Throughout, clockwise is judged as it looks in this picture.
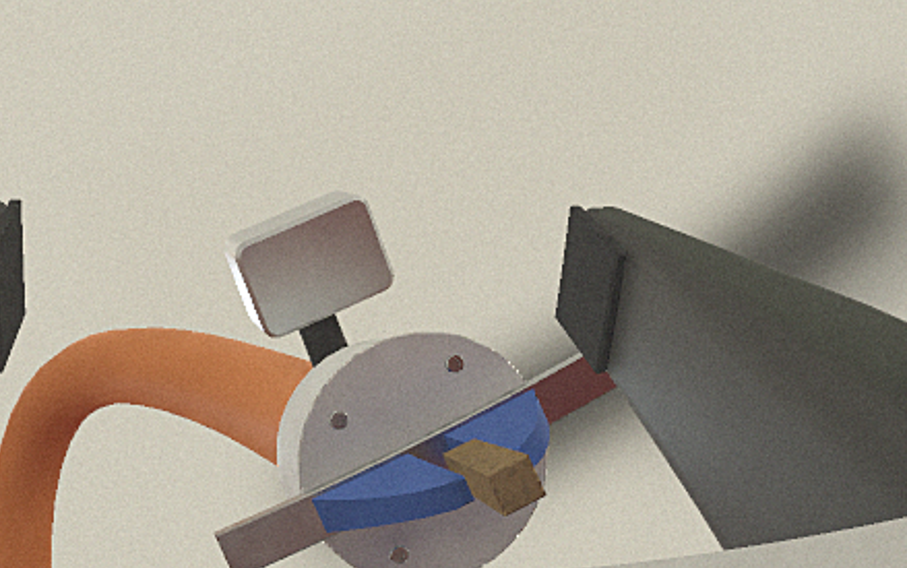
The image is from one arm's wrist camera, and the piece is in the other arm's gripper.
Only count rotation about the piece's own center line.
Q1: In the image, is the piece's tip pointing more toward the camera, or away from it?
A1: Toward

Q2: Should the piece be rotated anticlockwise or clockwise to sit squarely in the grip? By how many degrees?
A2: 0°
